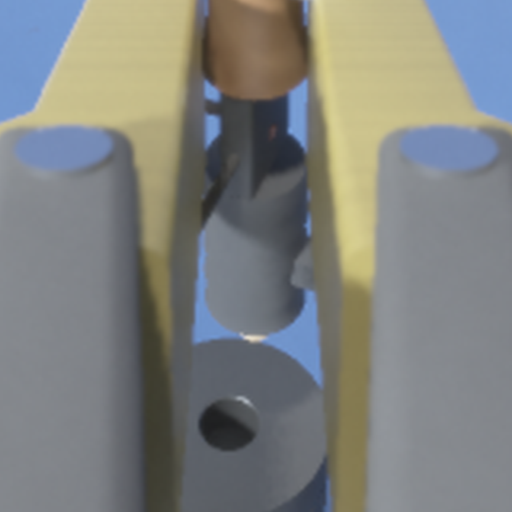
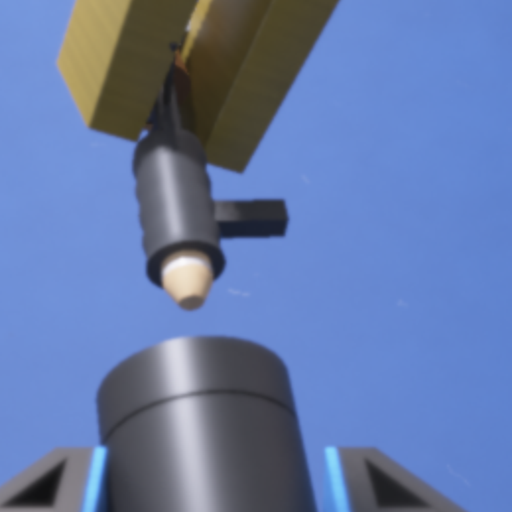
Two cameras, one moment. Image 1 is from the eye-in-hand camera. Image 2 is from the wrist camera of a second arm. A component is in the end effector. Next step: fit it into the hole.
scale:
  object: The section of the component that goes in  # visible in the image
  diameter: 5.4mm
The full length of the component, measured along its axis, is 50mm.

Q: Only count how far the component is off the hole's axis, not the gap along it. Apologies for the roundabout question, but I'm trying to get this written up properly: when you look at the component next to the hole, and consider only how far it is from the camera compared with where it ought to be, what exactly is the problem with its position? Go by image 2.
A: It's too far from the camera

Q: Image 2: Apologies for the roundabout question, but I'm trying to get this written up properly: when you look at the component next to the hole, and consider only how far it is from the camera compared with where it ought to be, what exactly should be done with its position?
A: Move it closer to the camera

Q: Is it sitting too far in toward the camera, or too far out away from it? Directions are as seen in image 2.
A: Too far out away from it

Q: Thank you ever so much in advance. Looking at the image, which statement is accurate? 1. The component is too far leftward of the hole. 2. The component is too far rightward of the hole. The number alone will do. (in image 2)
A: 2

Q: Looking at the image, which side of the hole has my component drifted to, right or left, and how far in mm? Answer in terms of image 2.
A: Right, 1.2 mm
